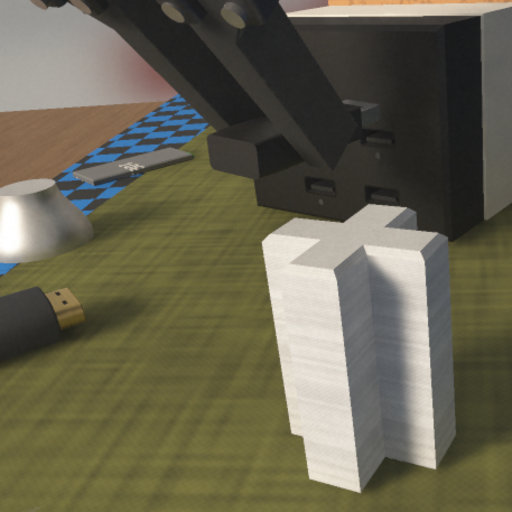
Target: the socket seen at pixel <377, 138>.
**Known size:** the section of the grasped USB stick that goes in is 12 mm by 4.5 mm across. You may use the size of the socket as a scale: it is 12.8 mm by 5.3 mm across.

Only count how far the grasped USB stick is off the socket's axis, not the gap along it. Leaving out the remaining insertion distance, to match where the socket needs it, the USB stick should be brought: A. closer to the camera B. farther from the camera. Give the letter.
B
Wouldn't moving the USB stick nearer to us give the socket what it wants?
No
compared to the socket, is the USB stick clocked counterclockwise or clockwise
clockwise
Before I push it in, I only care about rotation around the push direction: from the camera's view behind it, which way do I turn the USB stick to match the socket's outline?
Counterclockwise
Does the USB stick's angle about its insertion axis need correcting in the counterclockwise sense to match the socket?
Yes.
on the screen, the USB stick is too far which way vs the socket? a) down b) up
b
